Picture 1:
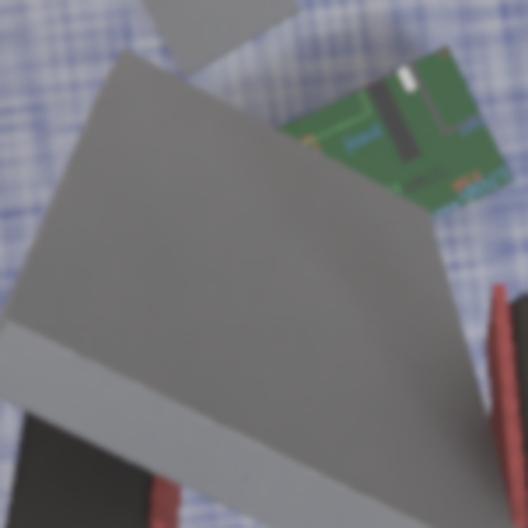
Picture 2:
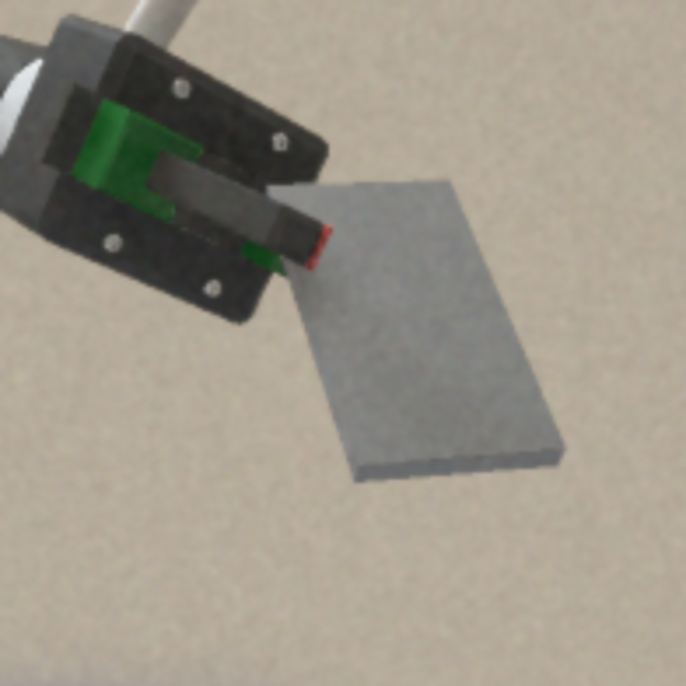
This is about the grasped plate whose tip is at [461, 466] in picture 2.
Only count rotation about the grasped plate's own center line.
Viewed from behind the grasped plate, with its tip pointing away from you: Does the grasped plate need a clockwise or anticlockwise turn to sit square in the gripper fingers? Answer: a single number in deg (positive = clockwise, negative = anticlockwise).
-30
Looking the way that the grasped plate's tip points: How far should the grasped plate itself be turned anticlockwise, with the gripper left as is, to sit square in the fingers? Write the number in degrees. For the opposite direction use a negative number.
30
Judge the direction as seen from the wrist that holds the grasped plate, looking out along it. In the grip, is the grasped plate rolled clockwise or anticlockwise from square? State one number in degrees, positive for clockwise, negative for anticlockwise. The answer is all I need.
30
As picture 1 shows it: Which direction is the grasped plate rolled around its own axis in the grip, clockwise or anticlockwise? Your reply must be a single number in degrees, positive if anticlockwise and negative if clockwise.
-30
